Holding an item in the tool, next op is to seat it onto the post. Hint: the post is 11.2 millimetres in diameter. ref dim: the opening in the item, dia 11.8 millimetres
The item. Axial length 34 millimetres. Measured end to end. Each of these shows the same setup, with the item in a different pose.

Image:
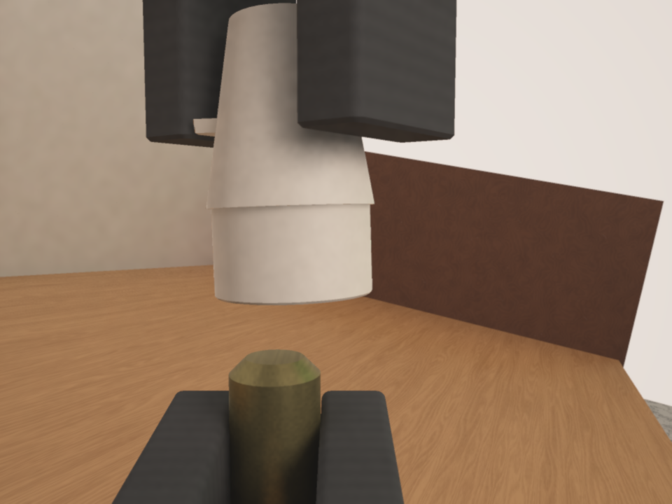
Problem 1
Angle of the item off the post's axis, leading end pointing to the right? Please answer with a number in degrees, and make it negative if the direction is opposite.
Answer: +2

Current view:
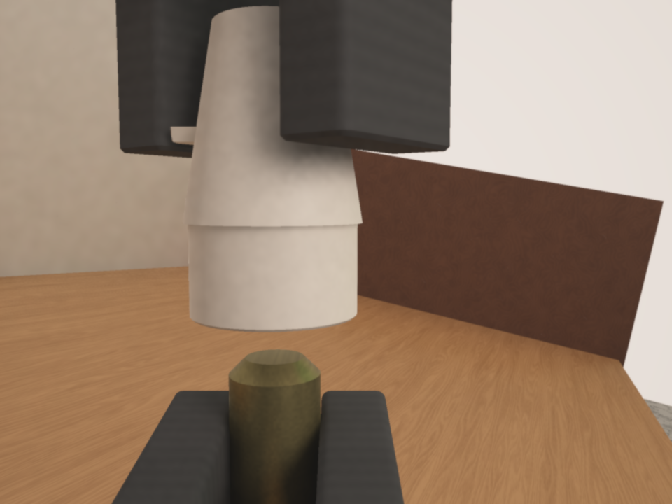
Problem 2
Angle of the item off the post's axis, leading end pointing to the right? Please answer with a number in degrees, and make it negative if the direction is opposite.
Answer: 0

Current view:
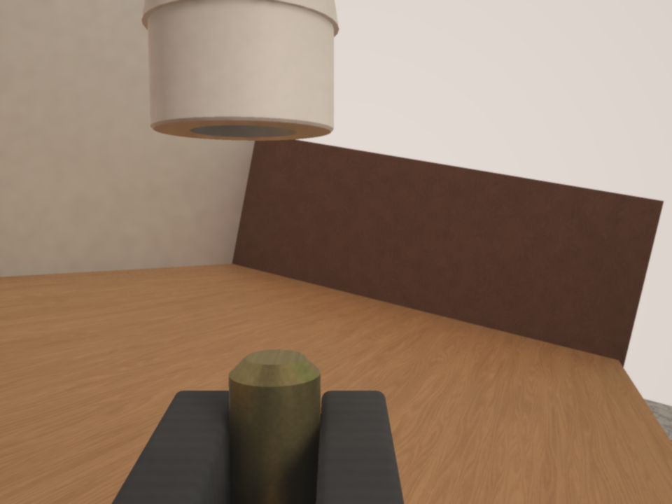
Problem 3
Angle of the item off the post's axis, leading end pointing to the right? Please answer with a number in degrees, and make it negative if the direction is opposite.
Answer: 0

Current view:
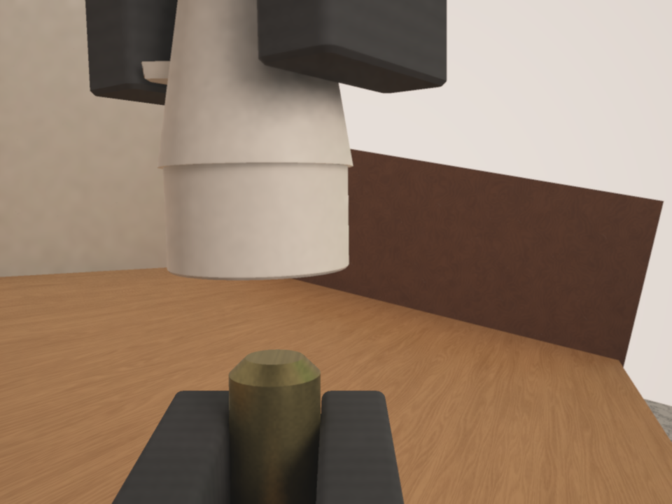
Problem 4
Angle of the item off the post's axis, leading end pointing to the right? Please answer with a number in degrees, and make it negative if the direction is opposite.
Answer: +1
